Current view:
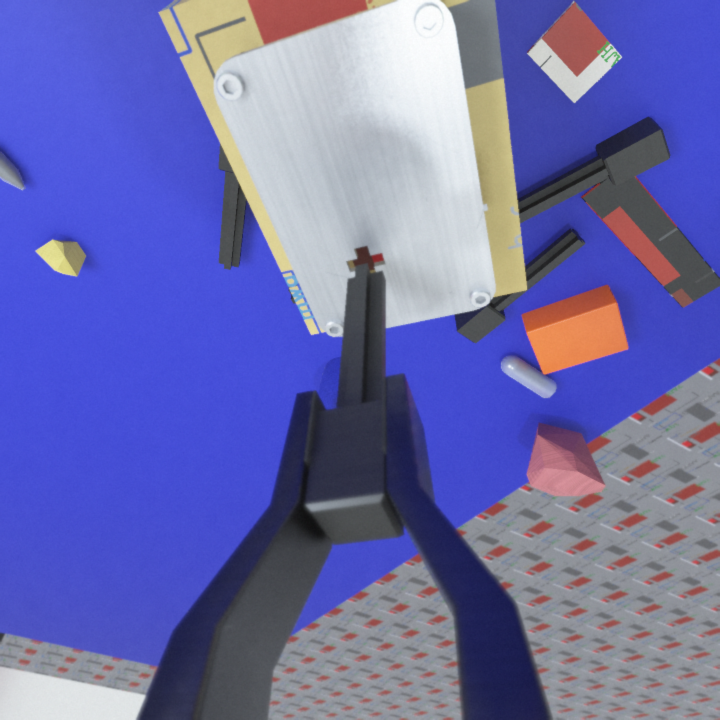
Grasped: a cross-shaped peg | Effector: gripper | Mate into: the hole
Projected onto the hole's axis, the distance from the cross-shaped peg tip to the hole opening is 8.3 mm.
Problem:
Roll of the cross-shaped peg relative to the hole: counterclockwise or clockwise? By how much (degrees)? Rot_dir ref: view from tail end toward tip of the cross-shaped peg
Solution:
Counterclockwise, 0.6 deg
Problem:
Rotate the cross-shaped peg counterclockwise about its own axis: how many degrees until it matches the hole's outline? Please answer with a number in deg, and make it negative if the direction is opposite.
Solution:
-0.6
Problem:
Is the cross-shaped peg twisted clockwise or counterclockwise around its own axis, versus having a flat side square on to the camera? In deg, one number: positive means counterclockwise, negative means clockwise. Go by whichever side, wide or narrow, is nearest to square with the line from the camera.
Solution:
18.8
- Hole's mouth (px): [365, 262]
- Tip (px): [366, 279]
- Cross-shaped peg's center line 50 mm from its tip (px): [361, 401]
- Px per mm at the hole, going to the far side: 2.7
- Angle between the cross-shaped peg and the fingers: 0.0 deg
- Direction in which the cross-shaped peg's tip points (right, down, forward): [0.04, -0.69, 0.73]
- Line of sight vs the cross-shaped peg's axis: 35.4 deg
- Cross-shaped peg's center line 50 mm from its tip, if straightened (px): [361, 401]
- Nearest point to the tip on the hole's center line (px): [365, 278]
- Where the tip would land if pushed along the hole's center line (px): [367, 264]
